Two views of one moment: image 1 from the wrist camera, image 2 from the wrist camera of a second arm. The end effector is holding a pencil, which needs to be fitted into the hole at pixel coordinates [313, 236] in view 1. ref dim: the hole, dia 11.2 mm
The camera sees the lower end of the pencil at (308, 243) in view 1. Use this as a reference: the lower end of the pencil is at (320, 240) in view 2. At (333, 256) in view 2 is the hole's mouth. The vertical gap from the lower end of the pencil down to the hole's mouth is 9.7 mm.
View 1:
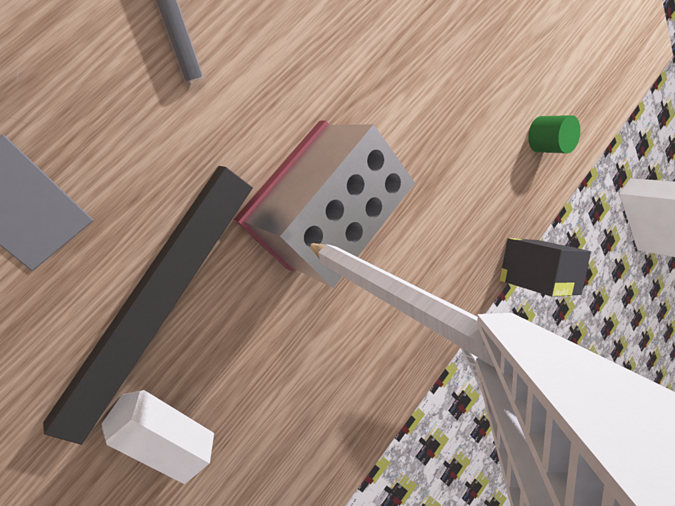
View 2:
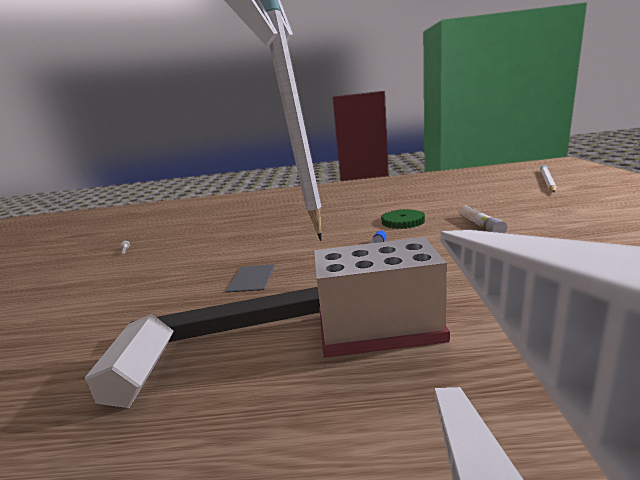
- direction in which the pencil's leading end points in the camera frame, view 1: [-0.45, -0.23, 0.86]
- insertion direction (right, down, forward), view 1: [-0.55, -0.21, 0.81]
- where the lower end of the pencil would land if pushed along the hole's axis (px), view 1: (298, 240)
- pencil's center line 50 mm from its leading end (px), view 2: (304, 163)
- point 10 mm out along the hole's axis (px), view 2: (331, 242)
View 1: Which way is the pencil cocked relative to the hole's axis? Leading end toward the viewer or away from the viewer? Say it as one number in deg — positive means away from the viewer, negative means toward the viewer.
+6
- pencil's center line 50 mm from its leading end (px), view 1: (360, 272)
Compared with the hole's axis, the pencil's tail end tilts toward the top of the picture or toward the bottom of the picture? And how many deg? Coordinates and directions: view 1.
down, 3 degrees
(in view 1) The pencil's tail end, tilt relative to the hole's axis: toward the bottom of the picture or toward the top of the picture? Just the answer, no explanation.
down
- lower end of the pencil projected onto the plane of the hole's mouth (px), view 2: (322, 254)
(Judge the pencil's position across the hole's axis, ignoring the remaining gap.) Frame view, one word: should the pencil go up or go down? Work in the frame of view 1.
up
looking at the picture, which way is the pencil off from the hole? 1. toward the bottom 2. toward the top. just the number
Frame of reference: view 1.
1
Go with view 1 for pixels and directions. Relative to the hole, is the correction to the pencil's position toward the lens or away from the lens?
Away from the lens
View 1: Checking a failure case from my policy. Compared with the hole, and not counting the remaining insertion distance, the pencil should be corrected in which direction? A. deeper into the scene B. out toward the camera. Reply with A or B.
A
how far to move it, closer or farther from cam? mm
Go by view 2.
closer, 5.3 mm
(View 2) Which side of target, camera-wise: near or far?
Far.
